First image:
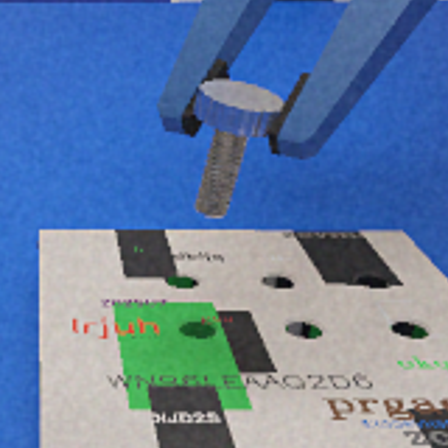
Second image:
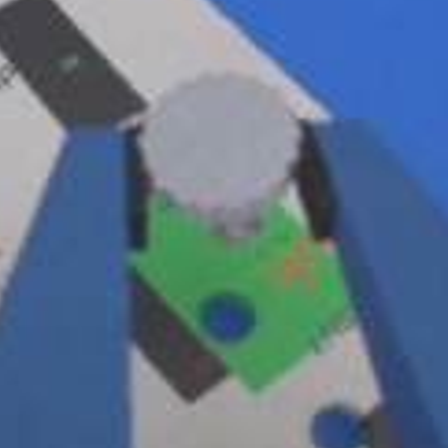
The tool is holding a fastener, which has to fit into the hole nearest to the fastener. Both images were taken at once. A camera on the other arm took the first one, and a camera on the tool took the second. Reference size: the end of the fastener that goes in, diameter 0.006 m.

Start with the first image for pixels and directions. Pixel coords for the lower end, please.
(210, 210)
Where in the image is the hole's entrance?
(198, 327)
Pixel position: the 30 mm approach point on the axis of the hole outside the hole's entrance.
(212, 181)
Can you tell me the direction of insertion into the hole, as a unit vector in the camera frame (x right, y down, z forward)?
[-0.01, 0.89, 0.45]
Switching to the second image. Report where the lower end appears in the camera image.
(236, 222)
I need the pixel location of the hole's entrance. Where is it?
(228, 316)
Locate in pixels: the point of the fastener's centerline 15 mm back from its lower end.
(225, 167)
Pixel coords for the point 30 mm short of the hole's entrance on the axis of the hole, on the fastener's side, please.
(256, 229)
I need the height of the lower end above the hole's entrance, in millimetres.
25.6
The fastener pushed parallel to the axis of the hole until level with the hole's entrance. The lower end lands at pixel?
(215, 297)
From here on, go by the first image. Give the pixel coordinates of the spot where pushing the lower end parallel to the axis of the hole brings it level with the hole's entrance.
(197, 335)
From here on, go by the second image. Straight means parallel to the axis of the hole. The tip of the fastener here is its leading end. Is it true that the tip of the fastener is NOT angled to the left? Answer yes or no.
yes
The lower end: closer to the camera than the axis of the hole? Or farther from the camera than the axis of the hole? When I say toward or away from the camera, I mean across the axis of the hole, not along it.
farther
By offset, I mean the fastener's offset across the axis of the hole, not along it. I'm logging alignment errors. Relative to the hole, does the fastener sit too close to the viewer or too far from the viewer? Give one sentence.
It sits too far from the viewer.
